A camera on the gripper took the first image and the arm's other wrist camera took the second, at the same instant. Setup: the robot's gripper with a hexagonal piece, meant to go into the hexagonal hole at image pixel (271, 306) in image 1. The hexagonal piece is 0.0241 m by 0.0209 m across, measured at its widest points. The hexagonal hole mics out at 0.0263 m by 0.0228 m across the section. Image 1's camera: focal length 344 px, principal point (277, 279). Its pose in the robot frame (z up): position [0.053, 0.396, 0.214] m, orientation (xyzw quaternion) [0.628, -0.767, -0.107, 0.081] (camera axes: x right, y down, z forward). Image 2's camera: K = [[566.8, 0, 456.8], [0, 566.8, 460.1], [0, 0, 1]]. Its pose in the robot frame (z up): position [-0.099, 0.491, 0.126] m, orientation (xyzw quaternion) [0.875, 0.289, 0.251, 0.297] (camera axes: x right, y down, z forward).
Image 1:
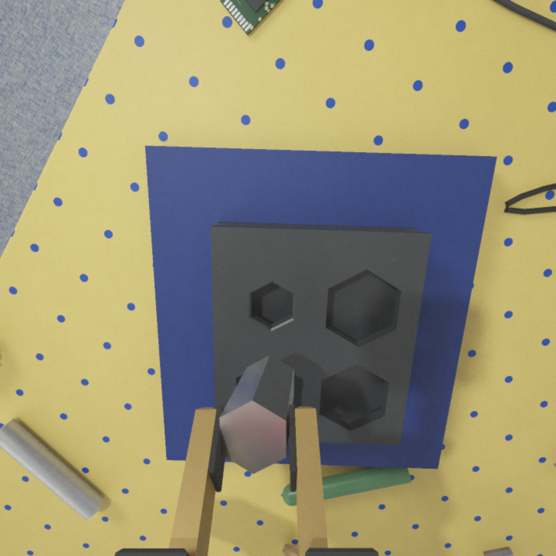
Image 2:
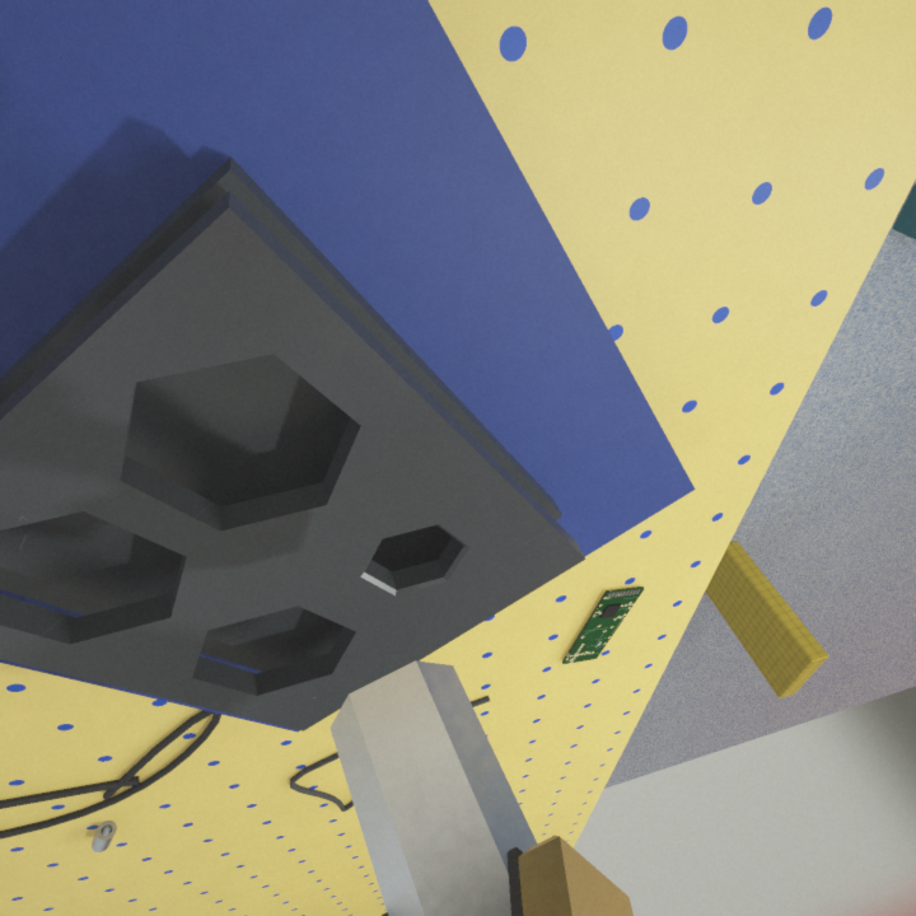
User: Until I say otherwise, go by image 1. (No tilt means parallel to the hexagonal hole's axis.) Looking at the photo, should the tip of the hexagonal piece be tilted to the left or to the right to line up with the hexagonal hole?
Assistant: To the left.
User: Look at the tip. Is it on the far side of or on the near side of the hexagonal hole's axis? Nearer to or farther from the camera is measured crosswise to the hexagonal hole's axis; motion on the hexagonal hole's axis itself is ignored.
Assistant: far side
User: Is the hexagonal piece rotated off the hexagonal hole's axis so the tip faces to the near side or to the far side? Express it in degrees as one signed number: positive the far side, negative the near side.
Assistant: 10
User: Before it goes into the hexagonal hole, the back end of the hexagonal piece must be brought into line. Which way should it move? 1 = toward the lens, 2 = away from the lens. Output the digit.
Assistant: 2
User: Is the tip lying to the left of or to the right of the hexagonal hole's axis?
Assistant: right
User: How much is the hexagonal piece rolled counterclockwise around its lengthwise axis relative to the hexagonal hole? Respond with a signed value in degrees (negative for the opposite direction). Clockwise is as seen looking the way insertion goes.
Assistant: 3
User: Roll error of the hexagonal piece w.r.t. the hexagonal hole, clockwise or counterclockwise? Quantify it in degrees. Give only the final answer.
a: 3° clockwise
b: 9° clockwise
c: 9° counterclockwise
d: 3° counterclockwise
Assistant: d
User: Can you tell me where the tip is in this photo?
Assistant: (270, 381)
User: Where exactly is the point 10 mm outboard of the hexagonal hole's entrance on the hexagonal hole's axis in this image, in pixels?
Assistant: (271, 313)
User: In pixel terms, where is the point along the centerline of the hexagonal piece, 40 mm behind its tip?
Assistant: (255, 428)
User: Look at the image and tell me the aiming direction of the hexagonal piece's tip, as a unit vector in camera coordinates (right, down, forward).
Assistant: [0.10, -0.09, 0.99]
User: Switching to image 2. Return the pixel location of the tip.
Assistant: (393, 695)
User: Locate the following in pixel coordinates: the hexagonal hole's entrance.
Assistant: (415, 561)
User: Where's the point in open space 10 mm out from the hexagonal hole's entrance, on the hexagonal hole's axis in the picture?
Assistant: (424, 594)
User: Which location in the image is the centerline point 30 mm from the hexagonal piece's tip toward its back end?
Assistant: (465, 881)
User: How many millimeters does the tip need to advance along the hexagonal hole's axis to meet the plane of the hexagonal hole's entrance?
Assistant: 40 mm
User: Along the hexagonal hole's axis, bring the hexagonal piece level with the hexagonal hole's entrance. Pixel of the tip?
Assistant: (360, 530)
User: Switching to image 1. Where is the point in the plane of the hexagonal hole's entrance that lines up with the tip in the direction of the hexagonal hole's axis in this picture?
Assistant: (272, 341)
